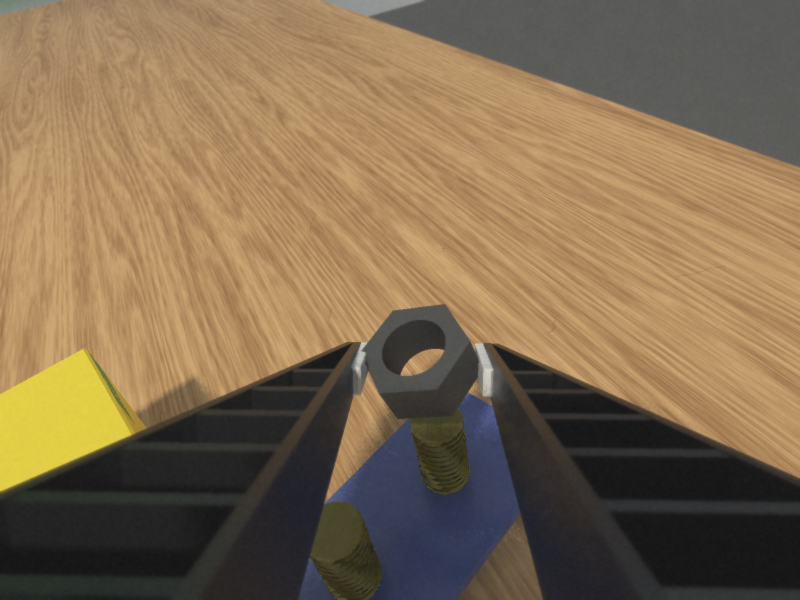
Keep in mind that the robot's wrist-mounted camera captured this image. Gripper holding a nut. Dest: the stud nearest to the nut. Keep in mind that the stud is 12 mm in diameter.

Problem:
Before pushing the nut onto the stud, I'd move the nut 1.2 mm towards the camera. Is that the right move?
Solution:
No. Tilt the nut's top 12 degrees right and 7 degrees away from the camera, pivoting on its bottom. Then make that move, and slide it straight on.
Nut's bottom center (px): [429, 375]
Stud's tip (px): [436, 419]
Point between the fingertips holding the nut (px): [421, 354]
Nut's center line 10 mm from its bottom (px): [413, 347]
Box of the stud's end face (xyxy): [410, 398, 462, 442]
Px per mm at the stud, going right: 4.6
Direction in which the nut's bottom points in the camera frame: [0.33, 0.63, 0.71]
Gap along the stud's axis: 13.2 mm
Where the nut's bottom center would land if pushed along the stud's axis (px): [436, 415]
